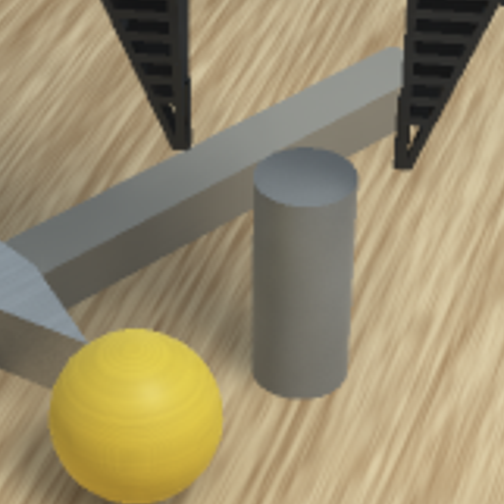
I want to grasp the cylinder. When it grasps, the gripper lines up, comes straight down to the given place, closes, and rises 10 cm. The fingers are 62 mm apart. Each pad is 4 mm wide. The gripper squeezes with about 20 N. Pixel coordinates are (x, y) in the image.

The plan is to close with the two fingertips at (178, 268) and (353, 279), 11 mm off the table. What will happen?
The fingers miss it, and close on air.
